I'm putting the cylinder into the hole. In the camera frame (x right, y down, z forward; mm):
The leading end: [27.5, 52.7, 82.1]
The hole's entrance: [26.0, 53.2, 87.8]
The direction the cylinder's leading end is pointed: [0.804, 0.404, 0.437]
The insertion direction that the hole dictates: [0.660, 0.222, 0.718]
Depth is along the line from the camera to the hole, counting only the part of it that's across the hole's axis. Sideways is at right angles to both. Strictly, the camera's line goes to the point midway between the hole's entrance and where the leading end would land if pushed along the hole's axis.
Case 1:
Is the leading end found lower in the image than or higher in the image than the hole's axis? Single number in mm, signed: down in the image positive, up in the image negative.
3
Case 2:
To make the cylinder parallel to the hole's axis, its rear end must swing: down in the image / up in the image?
Down
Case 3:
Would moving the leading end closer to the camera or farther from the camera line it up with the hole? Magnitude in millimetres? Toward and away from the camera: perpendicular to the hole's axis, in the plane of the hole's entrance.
Farther, 4 mm
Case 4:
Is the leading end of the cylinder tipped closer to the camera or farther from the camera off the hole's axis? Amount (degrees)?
Closer, 5°
